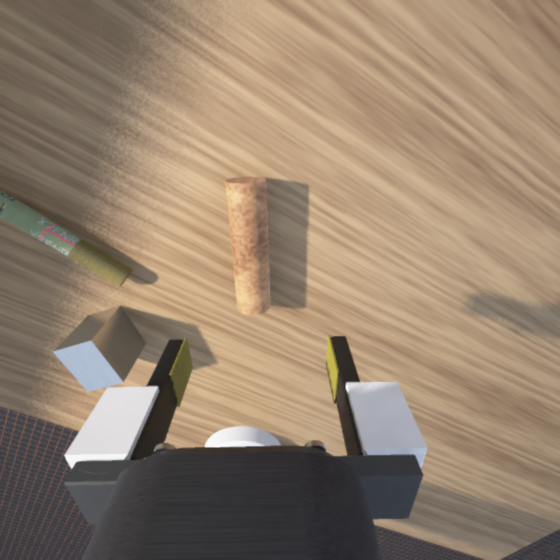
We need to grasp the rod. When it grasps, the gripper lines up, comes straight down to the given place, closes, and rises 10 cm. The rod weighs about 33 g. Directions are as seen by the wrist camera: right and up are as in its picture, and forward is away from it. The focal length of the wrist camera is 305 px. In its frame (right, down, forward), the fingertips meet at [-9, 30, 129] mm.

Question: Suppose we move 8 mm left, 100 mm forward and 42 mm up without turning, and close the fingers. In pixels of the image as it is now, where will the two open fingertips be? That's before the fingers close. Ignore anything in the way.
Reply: [218, 264] and [295, 262]

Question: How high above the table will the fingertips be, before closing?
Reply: 13 mm

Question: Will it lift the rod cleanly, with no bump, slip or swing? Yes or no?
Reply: Yes

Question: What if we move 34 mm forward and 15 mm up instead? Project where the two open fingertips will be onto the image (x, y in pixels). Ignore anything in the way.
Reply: [209, 309] and [317, 307]

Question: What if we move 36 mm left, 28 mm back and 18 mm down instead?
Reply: [56, 428] and [231, 424]

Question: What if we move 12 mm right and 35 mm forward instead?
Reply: [231, 337] and [338, 334]

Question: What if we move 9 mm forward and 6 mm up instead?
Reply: [195, 334] and [323, 331]

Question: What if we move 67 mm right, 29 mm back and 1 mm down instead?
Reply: [368, 375] and [544, 372]

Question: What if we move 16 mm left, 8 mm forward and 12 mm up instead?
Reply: [159, 321] and [288, 319]

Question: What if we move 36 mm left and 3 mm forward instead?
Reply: [109, 350] and [242, 348]

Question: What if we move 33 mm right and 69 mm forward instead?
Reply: [272, 327] and [361, 325]
